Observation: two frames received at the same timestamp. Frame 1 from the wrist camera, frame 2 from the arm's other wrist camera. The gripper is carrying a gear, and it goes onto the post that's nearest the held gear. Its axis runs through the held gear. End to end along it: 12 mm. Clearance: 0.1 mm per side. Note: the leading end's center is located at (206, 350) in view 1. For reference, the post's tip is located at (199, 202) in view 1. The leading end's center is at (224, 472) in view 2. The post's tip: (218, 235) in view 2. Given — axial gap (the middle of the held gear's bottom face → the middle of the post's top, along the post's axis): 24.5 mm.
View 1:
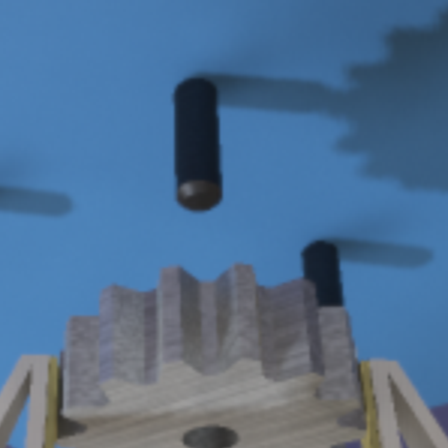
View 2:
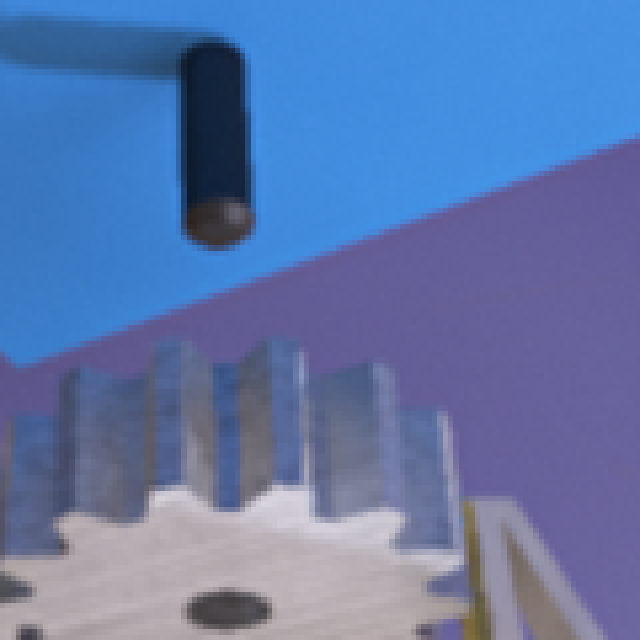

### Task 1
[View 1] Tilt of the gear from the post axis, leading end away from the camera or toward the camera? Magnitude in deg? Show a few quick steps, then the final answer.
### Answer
If it were straight, the gear would be seen about 58° from end-on
It's seen about 58° from end-on
Its tail end leans 58 - 58 = 0°
Answer: 0°
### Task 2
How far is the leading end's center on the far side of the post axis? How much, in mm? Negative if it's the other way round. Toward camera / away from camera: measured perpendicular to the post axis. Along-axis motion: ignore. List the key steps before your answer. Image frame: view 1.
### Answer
View 1: leading end at (206, 350), post at (199, 202)
View 2: leading end at (224, 472), post at (218, 235)
Let g be the gap along the axis, d the offset away from view 1's camera, and s the offset to the right in view 1
s ≈ 0.2 mm
In view 1 it looks 18.4 mm out along the axis: 0.77 g + 0.64 d = 18.4
In view 2 it looks 18.9 mm out along the axis: 0.76 g - 0.65 d = 18.9
Solving: g = 24.4 mm, d = -0.6 mm
Answer: -0.6
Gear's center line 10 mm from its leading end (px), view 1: (209, 420)
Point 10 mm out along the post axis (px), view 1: (201, 260)
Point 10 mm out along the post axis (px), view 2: (221, 325)
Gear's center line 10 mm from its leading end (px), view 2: (226, 582)
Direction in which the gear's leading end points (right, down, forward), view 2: [0.02, -0.85, 0.53]
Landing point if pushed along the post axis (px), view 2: (216, 239)
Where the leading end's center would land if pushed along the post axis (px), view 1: (200, 200)
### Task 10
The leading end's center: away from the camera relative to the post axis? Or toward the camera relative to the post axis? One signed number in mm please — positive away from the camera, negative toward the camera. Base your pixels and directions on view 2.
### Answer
0.6
